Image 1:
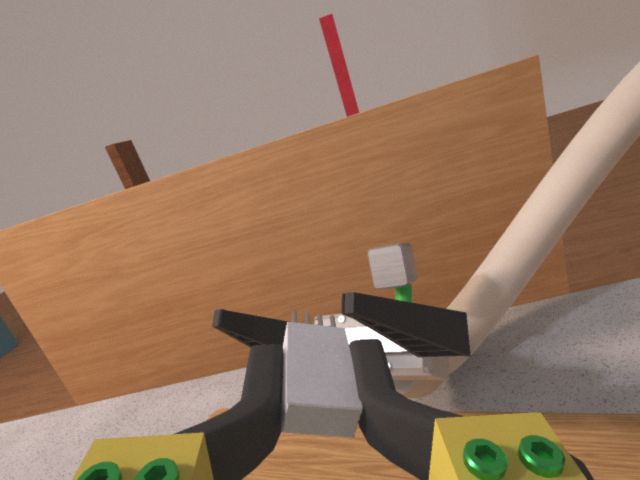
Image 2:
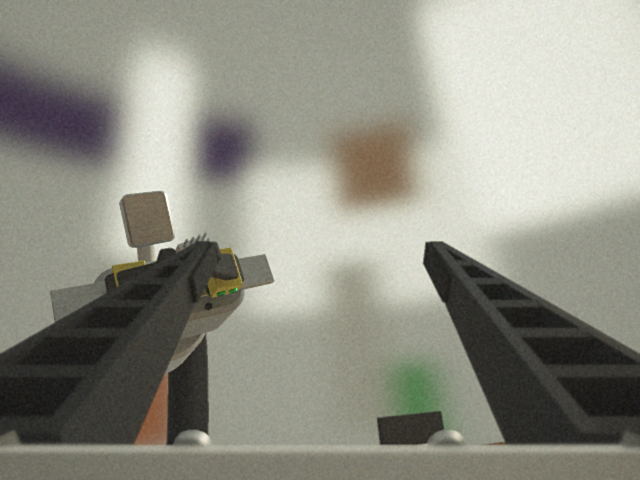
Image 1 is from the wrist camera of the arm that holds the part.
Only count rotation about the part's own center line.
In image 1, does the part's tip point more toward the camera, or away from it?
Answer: away
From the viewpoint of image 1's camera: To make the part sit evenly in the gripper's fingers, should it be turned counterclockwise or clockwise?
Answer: counterclockwise
